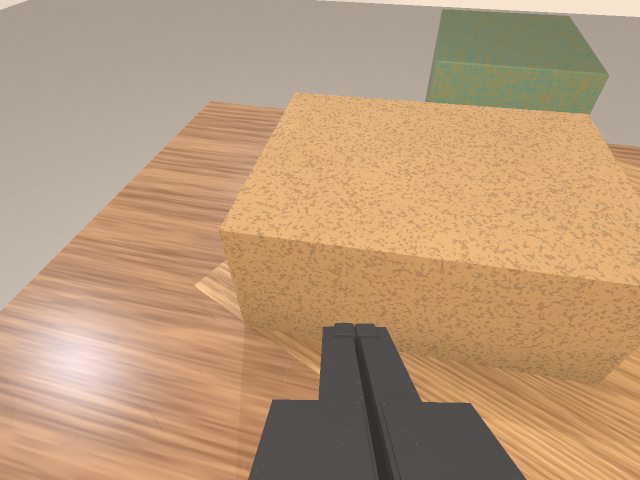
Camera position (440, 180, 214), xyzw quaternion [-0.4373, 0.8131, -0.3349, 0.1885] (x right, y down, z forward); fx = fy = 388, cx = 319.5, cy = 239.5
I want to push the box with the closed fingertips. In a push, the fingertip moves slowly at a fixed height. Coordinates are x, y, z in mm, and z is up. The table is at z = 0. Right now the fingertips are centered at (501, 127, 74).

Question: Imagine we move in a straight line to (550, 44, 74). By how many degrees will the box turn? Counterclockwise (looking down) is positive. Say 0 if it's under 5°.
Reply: 0

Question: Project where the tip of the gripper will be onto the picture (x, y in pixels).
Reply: (420, 205)
